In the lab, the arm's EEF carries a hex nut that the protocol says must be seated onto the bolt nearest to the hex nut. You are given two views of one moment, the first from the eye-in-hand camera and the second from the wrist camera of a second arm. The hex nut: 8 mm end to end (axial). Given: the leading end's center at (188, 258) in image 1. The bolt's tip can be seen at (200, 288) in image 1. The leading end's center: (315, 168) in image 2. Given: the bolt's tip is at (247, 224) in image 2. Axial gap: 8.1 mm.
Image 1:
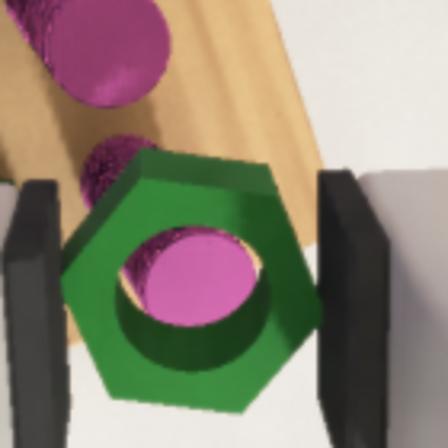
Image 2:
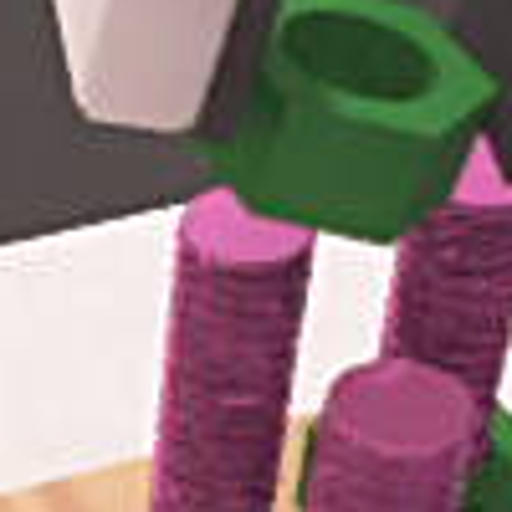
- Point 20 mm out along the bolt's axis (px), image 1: (270, 390)
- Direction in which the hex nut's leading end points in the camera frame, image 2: [-0.19, 0.70, 0.69]
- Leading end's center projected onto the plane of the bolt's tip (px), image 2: (300, 269)
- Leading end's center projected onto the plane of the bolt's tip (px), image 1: (165, 226)
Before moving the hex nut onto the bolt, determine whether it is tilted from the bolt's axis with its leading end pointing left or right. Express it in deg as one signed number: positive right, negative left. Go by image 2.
-11.1
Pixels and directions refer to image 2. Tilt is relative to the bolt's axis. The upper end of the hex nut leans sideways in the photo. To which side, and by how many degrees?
Right, 11.1°
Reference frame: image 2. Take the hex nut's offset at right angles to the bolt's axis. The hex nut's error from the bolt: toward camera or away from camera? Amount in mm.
Toward camera, 4.7 mm.
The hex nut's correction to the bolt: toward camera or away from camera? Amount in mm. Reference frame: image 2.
Away from camera, 4.7 mm.
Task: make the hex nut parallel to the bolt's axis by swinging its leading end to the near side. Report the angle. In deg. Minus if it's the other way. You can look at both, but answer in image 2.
-2.5
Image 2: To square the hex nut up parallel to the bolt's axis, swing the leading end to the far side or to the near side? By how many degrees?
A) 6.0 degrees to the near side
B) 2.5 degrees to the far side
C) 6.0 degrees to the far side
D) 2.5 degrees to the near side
B
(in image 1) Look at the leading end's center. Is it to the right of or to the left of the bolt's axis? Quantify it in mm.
2.9 mm left
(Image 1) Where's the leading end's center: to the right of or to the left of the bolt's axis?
Left
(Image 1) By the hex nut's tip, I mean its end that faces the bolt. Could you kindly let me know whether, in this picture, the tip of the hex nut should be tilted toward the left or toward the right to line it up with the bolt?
The tip should be tilted toward the left.
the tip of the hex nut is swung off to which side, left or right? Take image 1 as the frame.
right
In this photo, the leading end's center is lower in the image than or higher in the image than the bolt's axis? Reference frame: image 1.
Higher
